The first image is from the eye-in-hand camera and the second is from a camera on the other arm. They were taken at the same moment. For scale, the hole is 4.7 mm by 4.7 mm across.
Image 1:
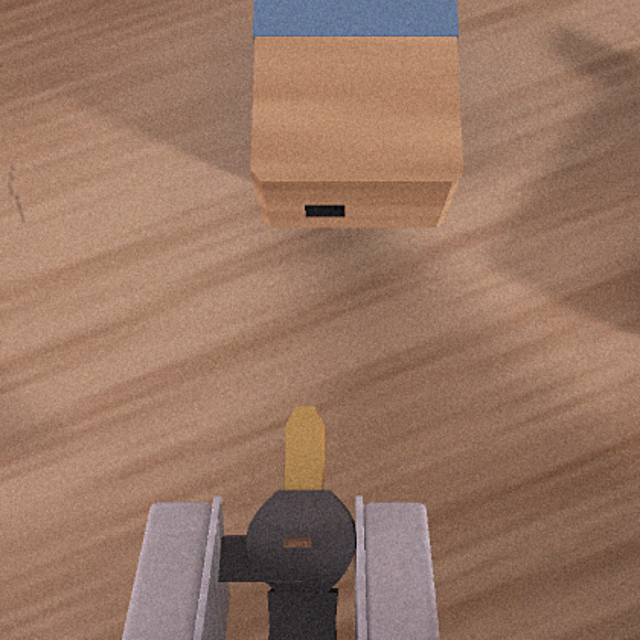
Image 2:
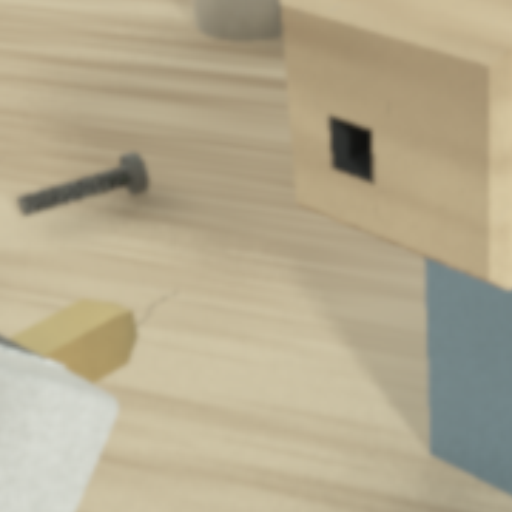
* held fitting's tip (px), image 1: (305, 407)
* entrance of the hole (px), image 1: (325, 211)
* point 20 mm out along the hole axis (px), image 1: (324, 381)
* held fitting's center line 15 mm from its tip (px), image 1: (304, 545)
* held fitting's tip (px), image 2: (126, 319)
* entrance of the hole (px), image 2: (351, 149)
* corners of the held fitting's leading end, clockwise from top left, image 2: (115, 302), (133, 310), (138, 335), (120, 327)
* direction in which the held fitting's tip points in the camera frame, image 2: [0.71, -0.45, 0.55]
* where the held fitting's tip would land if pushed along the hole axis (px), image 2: (335, 208)
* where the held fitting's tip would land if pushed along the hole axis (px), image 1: (307, 225)
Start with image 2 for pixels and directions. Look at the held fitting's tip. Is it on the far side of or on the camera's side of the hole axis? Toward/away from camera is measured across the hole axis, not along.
far side
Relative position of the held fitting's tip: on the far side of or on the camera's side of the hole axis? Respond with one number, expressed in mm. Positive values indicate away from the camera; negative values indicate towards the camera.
5.2
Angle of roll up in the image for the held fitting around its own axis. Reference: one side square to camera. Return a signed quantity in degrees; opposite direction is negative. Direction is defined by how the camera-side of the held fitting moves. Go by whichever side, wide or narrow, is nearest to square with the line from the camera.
-34
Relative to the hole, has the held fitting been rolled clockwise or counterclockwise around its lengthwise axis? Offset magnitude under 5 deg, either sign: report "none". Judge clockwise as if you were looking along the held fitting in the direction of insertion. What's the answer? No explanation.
none
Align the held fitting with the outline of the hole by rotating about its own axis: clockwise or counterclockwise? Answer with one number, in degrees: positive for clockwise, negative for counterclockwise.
2
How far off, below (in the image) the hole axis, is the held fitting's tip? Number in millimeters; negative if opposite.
3.6
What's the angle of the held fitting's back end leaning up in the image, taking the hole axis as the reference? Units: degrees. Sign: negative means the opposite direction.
-1
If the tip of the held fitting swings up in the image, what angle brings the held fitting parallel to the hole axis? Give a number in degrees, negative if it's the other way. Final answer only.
-1
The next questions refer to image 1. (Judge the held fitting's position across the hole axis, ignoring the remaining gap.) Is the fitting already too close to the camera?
No
